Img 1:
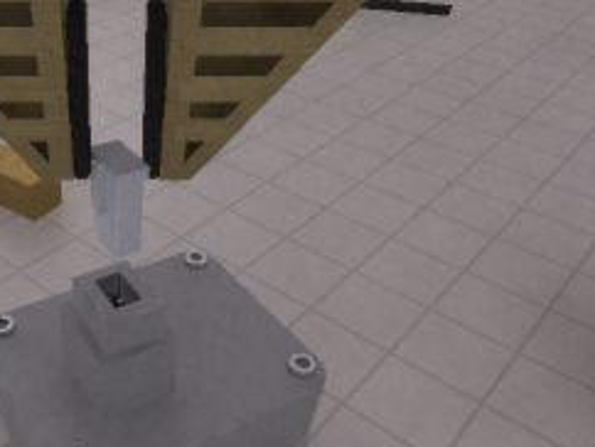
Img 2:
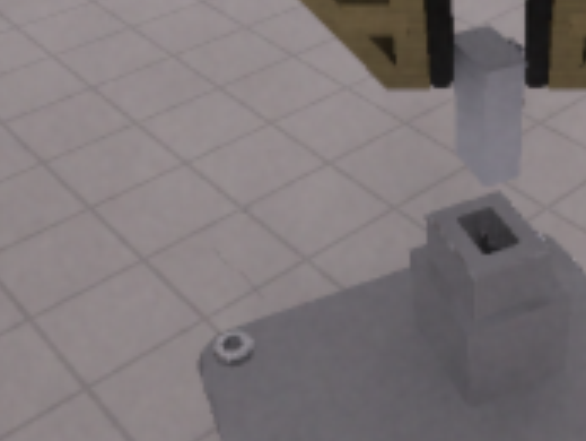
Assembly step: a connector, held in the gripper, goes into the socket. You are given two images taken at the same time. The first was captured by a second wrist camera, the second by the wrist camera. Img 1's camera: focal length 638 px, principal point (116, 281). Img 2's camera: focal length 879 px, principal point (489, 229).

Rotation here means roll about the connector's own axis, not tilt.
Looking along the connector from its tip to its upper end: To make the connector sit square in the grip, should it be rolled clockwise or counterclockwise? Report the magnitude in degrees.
Counterclockwise, 28°
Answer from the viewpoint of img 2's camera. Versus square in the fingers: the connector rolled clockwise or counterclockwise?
Counterclockwise
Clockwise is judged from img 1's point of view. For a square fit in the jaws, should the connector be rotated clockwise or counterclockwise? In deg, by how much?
Clockwise, 28°
